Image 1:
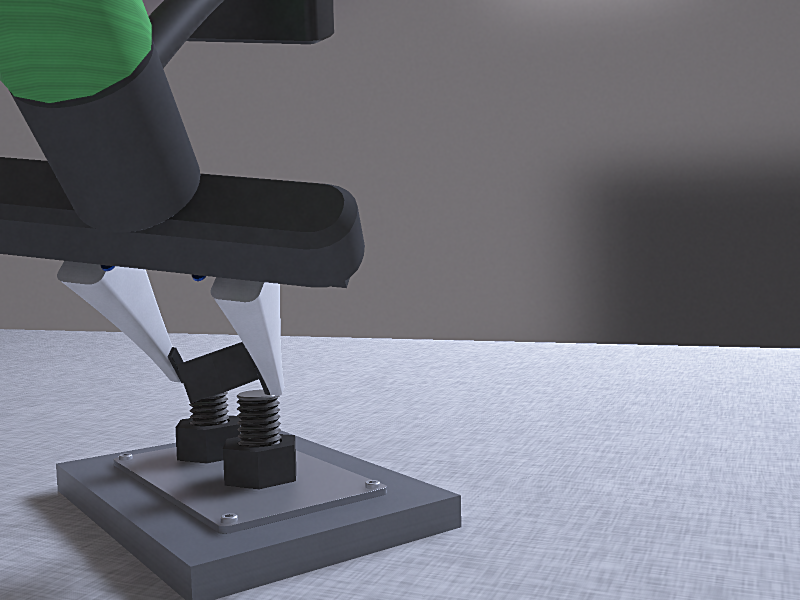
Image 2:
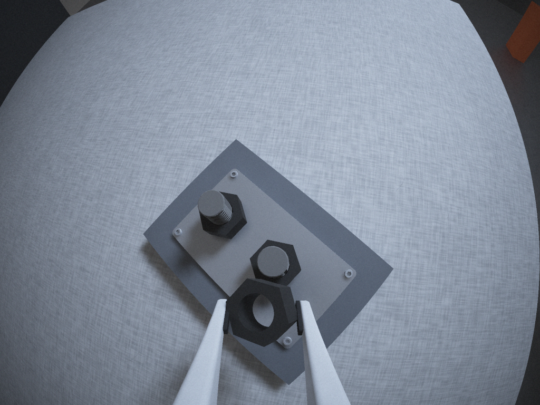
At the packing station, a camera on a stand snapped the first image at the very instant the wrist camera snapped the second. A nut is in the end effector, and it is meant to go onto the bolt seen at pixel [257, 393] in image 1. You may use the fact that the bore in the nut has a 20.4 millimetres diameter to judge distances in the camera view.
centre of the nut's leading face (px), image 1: (230, 388)
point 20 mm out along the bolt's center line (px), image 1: (255, 350)
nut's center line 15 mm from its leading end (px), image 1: (218, 355)
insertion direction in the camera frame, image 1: [0.03, 1.00, 0.08]
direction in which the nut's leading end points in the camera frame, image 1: [0.33, 0.94, 0.02]
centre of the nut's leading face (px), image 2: (268, 309)
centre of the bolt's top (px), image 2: (272, 261)
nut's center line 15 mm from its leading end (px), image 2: (257, 312)
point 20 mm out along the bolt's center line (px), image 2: (269, 258)
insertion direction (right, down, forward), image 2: [0.09, 0.31, 0.94]
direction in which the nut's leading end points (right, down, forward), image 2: [0.39, 0.29, 0.87]
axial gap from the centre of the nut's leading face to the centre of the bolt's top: 0.8 cm
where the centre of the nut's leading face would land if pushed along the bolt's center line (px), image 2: (269, 308)
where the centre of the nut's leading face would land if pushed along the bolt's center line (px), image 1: (230, 406)
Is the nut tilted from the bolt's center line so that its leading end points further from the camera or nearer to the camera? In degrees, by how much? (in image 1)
nearer, 7°
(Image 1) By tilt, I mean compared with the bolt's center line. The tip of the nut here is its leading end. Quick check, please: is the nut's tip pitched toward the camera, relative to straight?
Yes
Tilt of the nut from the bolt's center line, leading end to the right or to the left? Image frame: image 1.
right
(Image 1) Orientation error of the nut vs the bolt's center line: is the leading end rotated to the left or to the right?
right
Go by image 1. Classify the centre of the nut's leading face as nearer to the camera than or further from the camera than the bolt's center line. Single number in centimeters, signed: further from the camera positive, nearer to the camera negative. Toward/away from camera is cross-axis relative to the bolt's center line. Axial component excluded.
-2.6
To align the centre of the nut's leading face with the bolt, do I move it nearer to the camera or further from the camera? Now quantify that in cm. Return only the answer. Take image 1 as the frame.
further, 2.6 cm
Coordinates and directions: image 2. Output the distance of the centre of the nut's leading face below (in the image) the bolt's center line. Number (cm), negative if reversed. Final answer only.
2.9
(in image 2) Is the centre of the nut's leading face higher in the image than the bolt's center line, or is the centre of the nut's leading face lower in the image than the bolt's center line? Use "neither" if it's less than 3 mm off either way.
lower
